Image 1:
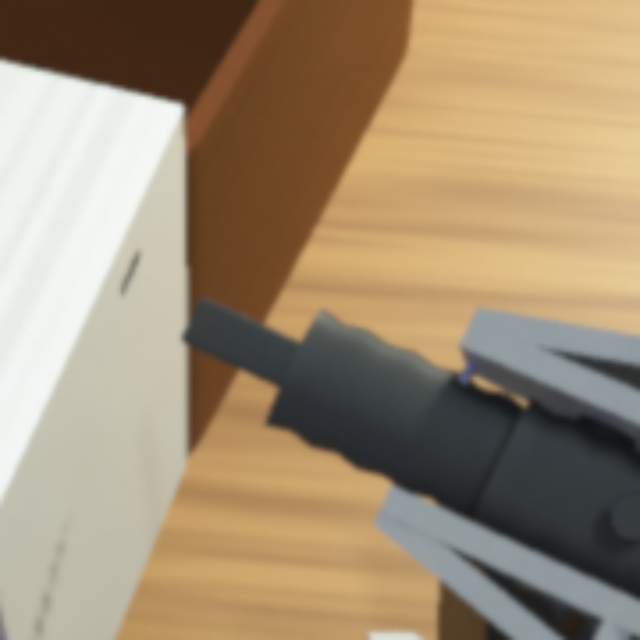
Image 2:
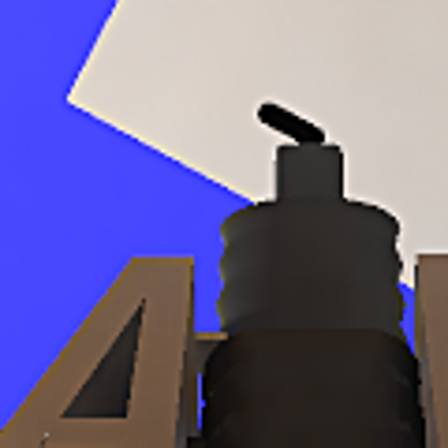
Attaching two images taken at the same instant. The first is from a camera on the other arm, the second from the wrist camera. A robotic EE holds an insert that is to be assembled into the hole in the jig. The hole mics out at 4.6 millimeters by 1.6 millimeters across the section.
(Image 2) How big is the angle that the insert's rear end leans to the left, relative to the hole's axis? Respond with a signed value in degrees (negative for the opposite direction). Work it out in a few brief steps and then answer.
Tip at (308, 151)
20 mm back along its center line: (311, 335)
If it were straight, that would be at (246, 312)
The difference has a component of 68.9 px to the right
At about 19.23 px/mm, that's 68.9 / 19.23 = 3.6 mm
Its rear end leans asin(3.6 / 20) = 10° that way, so its tip points to the left
So: -10
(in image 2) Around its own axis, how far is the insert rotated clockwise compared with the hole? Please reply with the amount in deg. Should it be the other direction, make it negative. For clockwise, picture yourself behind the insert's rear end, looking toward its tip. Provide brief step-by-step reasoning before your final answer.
Across its tip, its midline runs from (275, 151) to (342, 151)
Matched to the hole, that would run from (279, 138) to (338, 164)
So it's rolled about 27° anticlockwise
So: -27
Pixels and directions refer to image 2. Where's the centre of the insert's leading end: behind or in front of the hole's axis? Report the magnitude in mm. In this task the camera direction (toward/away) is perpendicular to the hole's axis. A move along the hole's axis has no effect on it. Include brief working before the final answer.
Image 2: tip at (308, 151), hole at (291, 125)
Image 1: tip at (191, 319), hole at (130, 273)
Let g be the gap along the axis, d the offset away from image 2's camera, and s the offset to the right in image 2
s ≈ 1.6 mm
In image 2 it looks 1.0 mm out along the axis: 0.44 g + 0.9 d - 0.01 s = 1.0
In image 1 it looks 5.7 mm out along the axis: 0.97 g - 0.2 d - 0.11 s = 5.7
Solving: g = 5.7 mm, d = -1.7 mm
So: in front, 1.7 mm
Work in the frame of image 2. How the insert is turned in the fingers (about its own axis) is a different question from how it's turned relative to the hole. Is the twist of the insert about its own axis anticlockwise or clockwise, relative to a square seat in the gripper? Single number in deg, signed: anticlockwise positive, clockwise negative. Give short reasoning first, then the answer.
Across its tip, its midline runs from (275, 151) to (342, 151)
Square in the fingers, that would run from (275, 151) to (342, 151)
So it's rolled about 0°
So: 0
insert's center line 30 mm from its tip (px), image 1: (537, 481)
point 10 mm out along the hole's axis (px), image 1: (250, 306)
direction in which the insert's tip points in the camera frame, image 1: [-0.85, -0.41, 0.34]
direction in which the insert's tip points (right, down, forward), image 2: [0.00, -0.35, 0.94]
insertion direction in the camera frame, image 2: [0.17, -0.29, 0.94]
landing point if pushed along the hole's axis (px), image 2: (323, 113)
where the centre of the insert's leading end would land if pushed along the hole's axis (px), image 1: (124, 300)
